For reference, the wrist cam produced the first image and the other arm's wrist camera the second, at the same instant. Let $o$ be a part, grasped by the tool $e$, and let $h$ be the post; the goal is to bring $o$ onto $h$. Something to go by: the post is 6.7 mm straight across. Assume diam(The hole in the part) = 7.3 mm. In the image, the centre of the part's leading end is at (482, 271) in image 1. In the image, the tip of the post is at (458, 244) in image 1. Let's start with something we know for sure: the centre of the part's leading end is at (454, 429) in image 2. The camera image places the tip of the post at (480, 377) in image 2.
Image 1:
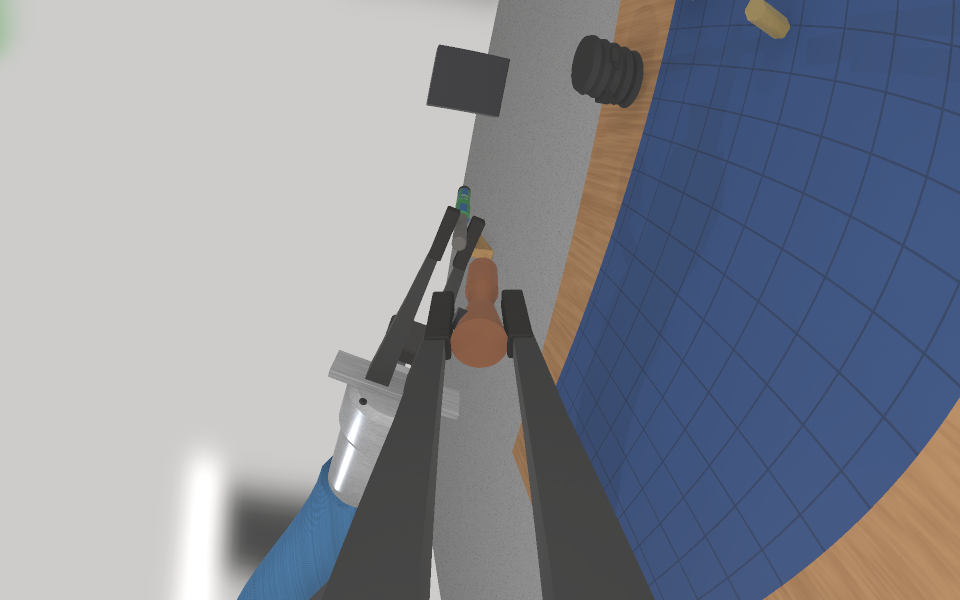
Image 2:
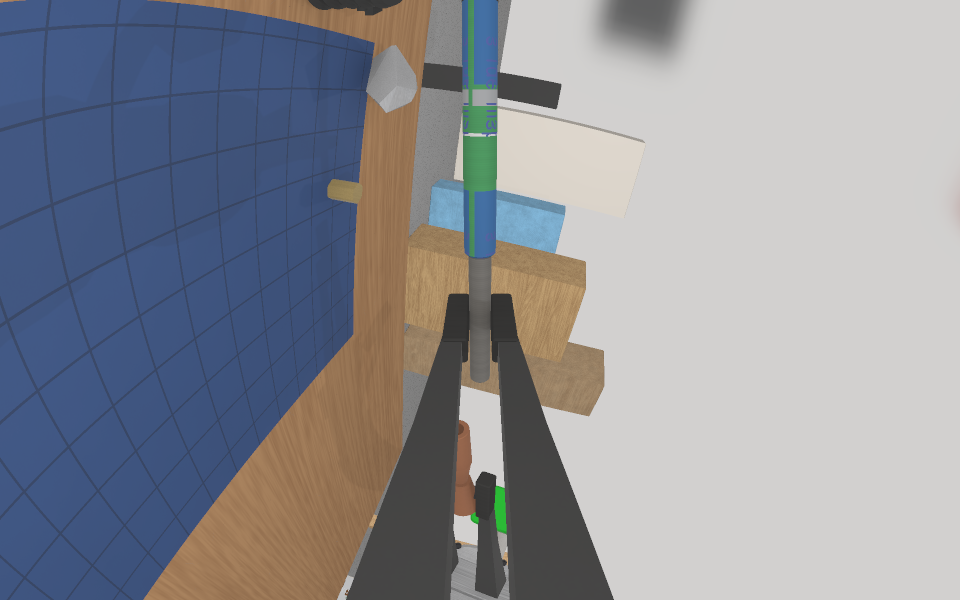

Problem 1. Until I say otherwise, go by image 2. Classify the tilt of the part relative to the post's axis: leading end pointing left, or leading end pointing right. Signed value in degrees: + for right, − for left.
-2.1

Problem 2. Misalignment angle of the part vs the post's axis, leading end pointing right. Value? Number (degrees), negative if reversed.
-2.1

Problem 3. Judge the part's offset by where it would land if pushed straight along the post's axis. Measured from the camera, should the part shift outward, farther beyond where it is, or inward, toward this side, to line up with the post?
Inward

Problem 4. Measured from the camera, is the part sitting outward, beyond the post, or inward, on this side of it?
Outward
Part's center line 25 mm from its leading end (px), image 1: (481, 299)
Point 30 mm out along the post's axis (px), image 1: (456, 269)
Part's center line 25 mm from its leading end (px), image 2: (459, 468)
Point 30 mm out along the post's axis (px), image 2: (480, 436)
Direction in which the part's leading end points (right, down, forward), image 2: [-0.04, -0.89, -0.46]
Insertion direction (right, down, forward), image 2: [0.00, -0.88, -0.47]
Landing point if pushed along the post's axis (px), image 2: (451, 372)
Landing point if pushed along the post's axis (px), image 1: (481, 247)

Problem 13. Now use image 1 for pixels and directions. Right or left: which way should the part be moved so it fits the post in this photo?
left
